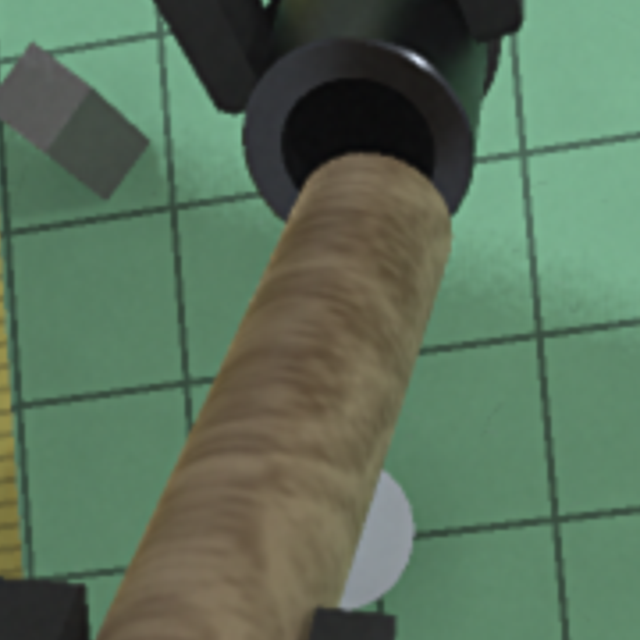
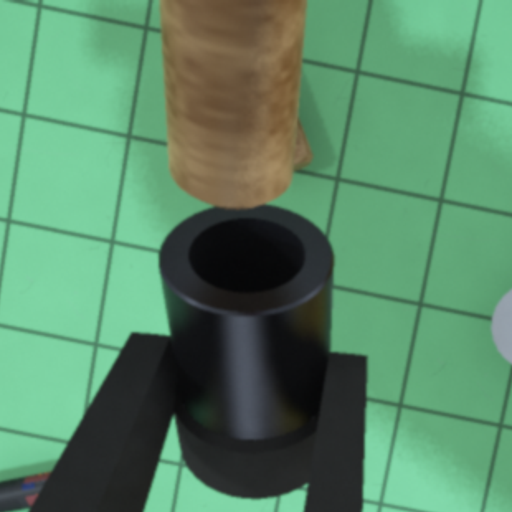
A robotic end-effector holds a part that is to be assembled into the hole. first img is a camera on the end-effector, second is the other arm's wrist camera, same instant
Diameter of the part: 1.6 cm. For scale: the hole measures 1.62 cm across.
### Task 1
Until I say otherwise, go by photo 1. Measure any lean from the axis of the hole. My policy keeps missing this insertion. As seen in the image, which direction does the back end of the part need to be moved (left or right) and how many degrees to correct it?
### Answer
Right, 5.2 degrees

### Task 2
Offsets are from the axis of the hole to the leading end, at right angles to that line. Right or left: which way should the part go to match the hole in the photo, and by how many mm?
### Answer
Left, 3.3 mm

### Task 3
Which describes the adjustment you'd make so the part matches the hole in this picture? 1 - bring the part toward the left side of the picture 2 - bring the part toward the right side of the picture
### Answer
1

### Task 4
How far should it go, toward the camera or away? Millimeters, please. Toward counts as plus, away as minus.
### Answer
+1.3 mm

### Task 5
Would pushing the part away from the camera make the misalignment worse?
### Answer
Yes

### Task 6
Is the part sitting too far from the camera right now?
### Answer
Yes
